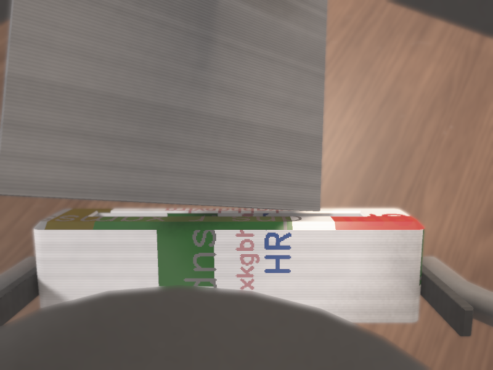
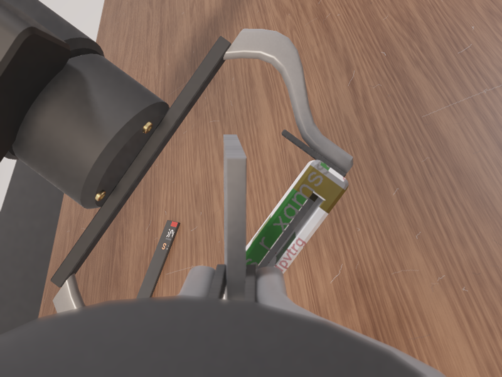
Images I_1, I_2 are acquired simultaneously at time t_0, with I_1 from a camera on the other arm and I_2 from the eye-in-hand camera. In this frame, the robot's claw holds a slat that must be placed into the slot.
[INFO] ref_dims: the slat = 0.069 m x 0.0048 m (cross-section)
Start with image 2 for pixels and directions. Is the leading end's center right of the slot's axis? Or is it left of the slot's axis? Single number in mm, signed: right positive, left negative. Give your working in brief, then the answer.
Leading end at (230, 224), slot at (266, 266)
Gap along the axis ≈ 6.8 mm
Pushed straight in, it lands at (232, 222)
Its miss has a component of 33.9 px left
Scale that way ≈ 2.5 px/mm
Offset = 33.9 / 2.5 = 13.6 mm
Answer: -13.6
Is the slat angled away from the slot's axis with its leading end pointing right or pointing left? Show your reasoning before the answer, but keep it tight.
Leading end at (230, 224)
50 mm back along its center line: (235, 282)
If it were straight, that would be at (206, 251)
The difference has a component of 28.5 px right
At about 3.75 px/mm, that's 28.5 / 3.75 = 7.6 mm
Its rear end leans asin(7.6 / 50) = 9° that way, so its leading end points left
Answer: left
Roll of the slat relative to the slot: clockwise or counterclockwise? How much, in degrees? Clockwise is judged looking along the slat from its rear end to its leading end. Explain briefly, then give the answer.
Across its leading end, its midline runs from (224, 224) to (236, 224)
Matched to the slot, that would run from (225, 221) to (235, 228)
So it's rolled about 36° counterclockwise
Answer: 36° counterclockwise
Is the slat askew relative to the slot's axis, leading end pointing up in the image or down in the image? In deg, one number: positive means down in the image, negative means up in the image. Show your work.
Leading end at (230, 224)
50 mm back along its center line: (235, 282)
If it were straight, that would be at (206, 251)
The difference has a component of 31.7 px down in the image
At about 3.75 px/mm, that's 31.7 / 3.75 = 8.5 mm
Its rear end leans asin(8.5 / 50) = 10° that way, so its leading end points up in the image
Answer: -10
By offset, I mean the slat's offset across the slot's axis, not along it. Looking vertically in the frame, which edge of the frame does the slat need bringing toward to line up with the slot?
The bottom edge
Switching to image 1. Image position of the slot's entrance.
(228, 213)
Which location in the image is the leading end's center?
(192, 205)
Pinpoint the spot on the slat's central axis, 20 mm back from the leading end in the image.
(198, 109)
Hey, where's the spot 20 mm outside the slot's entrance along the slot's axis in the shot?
(227, 135)
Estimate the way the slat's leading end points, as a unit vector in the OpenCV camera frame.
[-0.05, 1.00, -0.07]
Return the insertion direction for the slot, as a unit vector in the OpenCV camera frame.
[0.00, 0.99, 0.16]
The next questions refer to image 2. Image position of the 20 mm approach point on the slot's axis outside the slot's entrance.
(263, 280)
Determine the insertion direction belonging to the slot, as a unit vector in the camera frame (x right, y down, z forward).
[0.07, -0.05, 1.00]
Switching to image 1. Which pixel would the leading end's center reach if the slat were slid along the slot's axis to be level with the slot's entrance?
(193, 237)
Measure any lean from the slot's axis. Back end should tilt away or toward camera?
toward
